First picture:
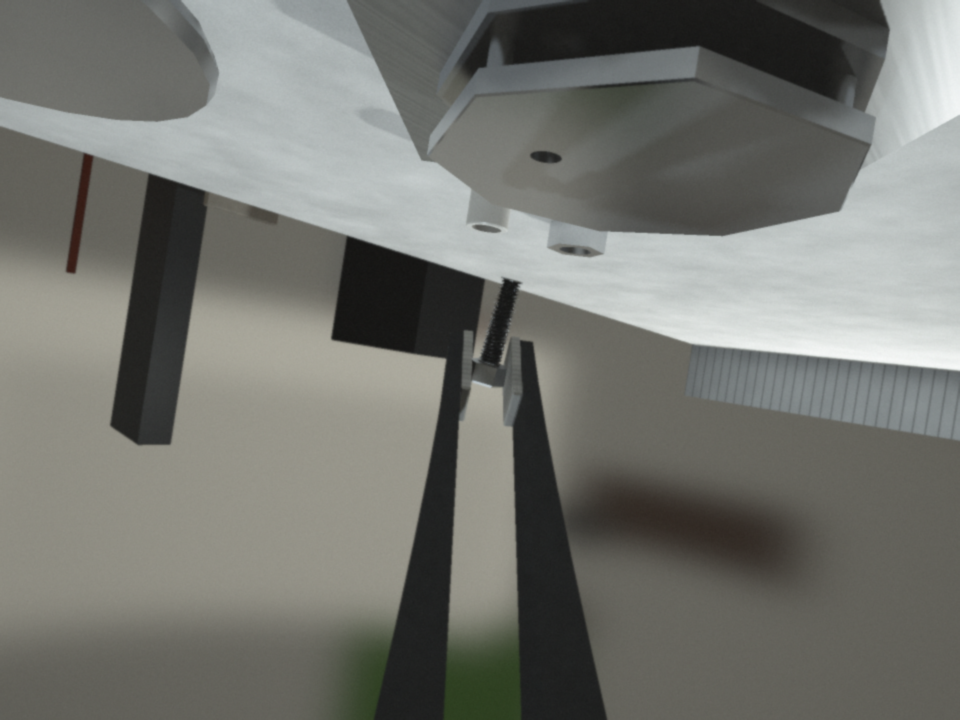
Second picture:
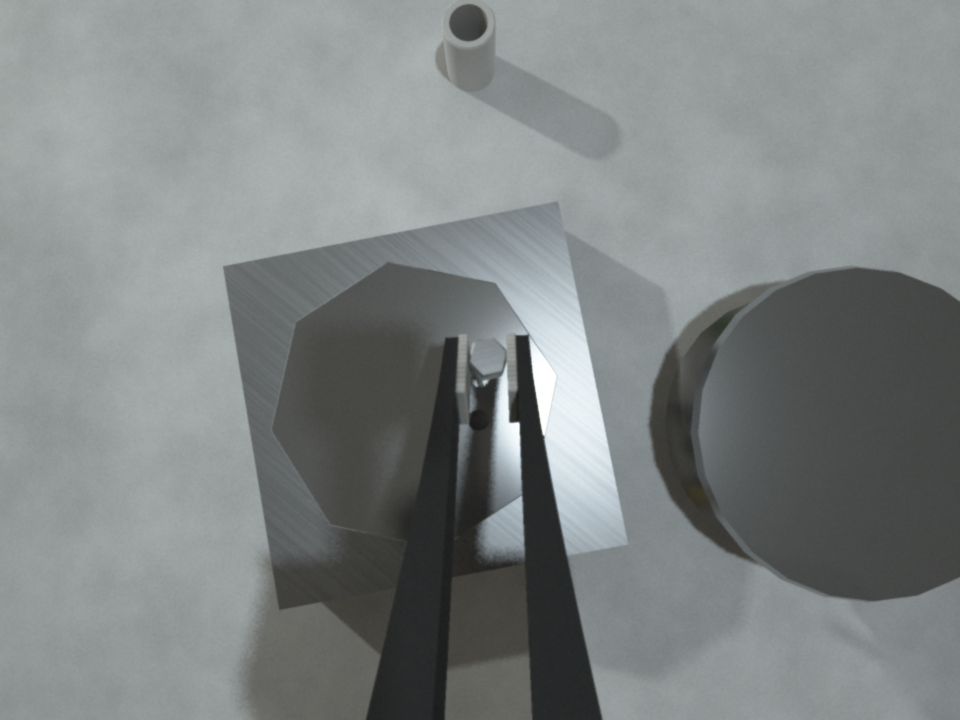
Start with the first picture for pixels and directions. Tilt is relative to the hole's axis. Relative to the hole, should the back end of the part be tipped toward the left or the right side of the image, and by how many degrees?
Toward the right side, 7 degrees
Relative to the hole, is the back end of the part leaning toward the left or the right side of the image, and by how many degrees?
Toward the left side, 7 degrees
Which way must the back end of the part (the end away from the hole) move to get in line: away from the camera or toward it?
Toward it
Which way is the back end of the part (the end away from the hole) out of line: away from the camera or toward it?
Away from the camera
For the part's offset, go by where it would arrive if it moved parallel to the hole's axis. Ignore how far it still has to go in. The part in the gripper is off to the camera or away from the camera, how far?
Away from the camera, 13.3 mm.
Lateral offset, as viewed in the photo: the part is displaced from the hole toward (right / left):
Left
